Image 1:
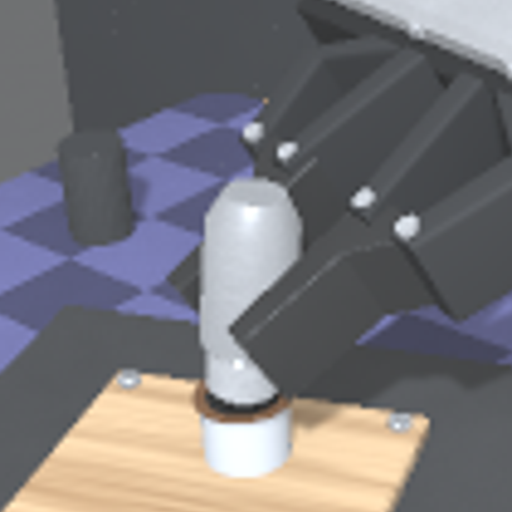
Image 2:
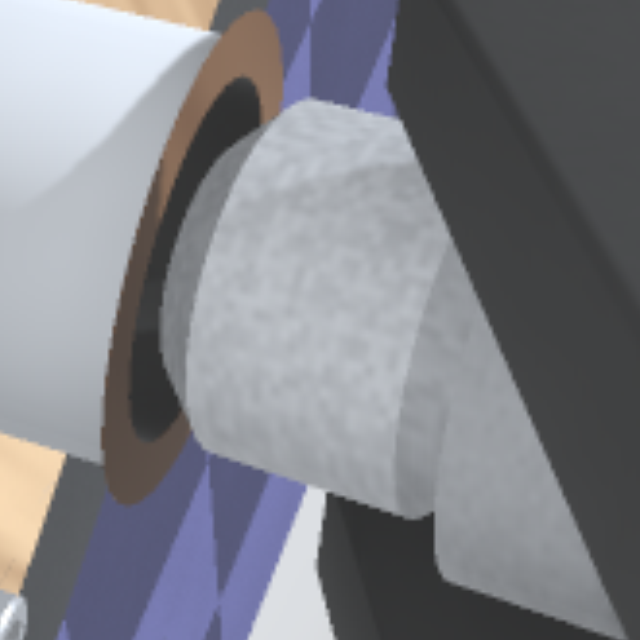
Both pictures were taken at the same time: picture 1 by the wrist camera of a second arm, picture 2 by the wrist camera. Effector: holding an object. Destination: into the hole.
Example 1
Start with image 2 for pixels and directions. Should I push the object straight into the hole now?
Not yet. Tilt the object's tail end 8° to the far side, pivoting on its tip. Then slide it straight in.
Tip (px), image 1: (241, 391)
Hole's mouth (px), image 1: (243, 394)
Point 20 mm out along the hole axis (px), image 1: (235, 316)
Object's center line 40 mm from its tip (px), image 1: (252, 229)
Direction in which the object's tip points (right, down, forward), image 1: [-0.07, 0.86, 0.50]
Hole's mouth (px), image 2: (198, 261)
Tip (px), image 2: (218, 264)
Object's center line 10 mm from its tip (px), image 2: (432, 325)
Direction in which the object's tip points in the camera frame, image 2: [-0.85, -0.27, 0.45]
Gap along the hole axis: 1 mm
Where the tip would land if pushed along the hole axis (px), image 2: (199, 259)
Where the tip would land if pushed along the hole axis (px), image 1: (242, 394)

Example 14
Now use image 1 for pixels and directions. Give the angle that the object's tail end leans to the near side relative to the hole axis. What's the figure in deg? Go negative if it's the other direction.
1
